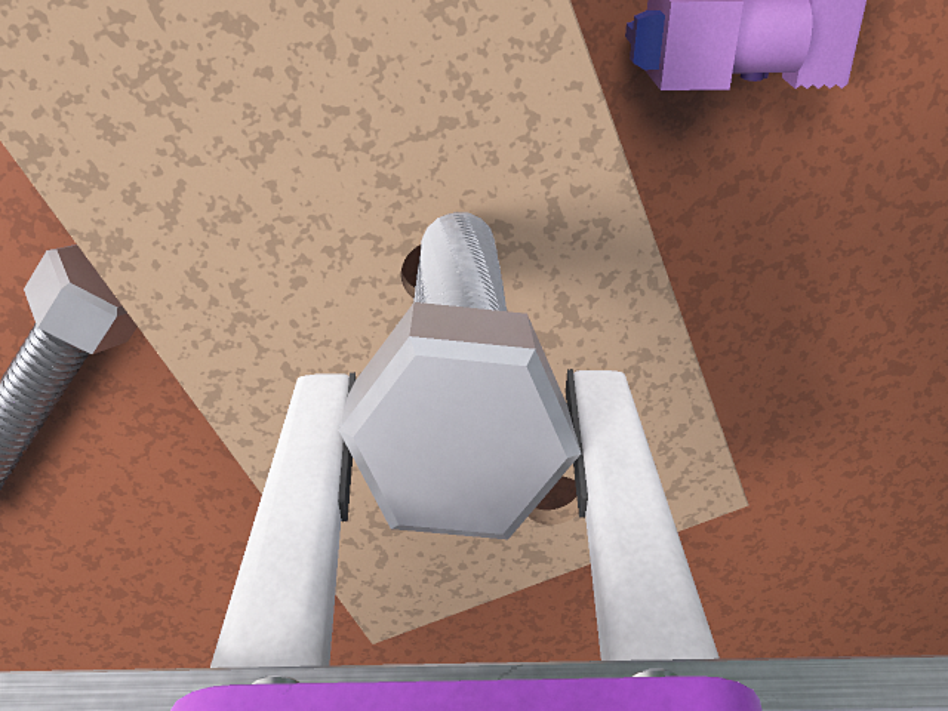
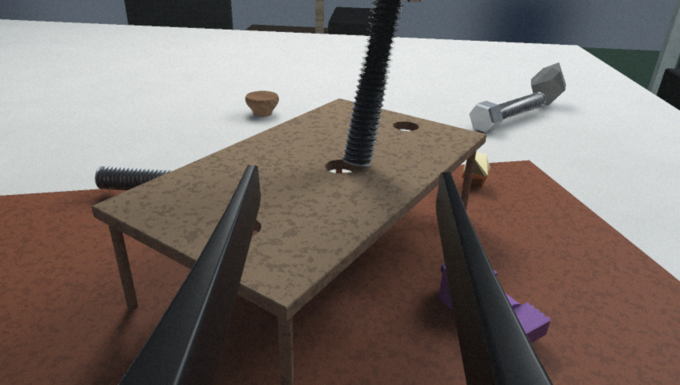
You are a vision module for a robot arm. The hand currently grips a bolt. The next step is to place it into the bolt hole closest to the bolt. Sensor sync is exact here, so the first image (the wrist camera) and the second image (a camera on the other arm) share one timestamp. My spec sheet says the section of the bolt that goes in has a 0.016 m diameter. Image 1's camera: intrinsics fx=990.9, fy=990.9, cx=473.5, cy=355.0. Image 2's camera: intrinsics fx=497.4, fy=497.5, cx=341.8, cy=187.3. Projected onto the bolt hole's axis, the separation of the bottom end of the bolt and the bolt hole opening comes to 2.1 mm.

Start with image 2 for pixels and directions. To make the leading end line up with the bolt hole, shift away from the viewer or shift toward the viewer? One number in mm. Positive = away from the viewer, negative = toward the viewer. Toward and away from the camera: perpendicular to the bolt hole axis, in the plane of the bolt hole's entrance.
-0.6
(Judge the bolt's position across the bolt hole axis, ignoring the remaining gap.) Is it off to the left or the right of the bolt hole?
right
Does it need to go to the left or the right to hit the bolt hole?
left
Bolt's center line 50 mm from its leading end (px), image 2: [375, 64]
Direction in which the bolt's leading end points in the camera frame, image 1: [-0.02, -0.34, 0.94]
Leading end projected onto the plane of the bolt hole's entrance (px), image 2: [356, 166]
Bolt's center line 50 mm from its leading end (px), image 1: [459, 321]
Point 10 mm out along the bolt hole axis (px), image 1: [442, 296]
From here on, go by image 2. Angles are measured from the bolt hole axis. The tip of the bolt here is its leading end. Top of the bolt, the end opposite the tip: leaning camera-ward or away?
Away
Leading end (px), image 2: [356, 162]
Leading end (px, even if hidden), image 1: [458, 248]
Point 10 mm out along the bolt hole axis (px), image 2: [341, 148]
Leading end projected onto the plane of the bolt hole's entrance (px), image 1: [457, 243]
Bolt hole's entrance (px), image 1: [438, 273]
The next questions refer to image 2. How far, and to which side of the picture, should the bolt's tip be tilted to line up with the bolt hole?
8.3° to the right
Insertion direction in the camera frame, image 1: [-0.10, -0.54, 0.83]
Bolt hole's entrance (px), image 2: [340, 166]
